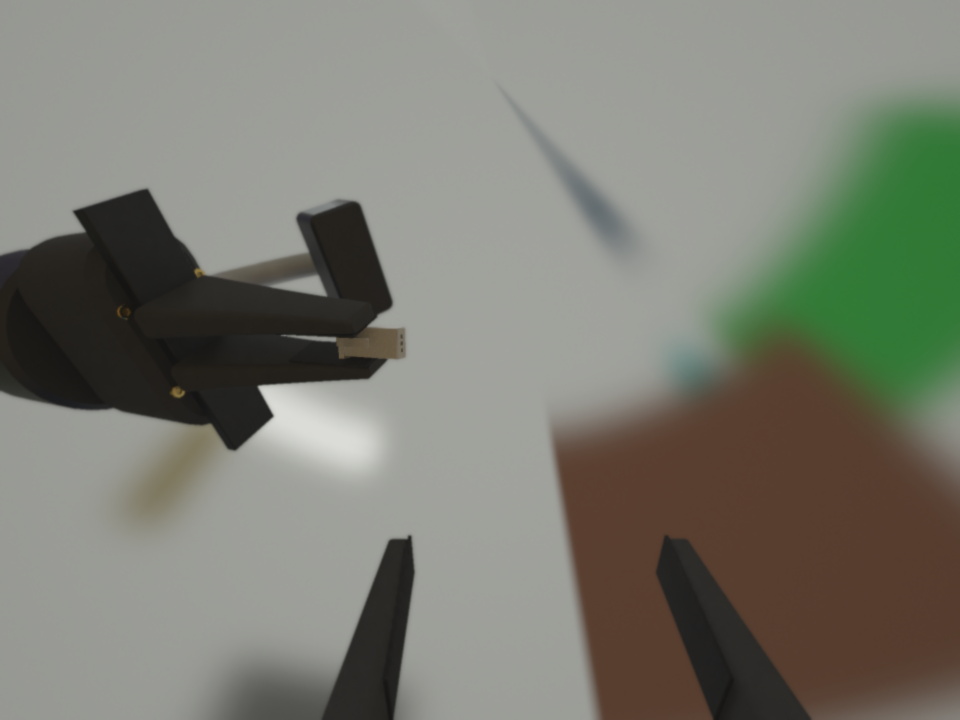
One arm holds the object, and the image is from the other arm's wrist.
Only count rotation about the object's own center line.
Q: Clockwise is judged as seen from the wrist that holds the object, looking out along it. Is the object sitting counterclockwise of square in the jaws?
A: yes
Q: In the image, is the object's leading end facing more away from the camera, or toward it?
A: toward
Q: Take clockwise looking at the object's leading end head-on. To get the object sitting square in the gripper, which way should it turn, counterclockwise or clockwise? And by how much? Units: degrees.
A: 25.9° counterclockwise
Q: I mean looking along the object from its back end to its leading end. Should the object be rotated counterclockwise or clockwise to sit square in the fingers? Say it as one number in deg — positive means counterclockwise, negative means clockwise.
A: -25.9
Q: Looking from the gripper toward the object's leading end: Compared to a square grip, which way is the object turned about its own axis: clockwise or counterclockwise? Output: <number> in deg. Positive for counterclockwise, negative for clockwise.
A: +25.9
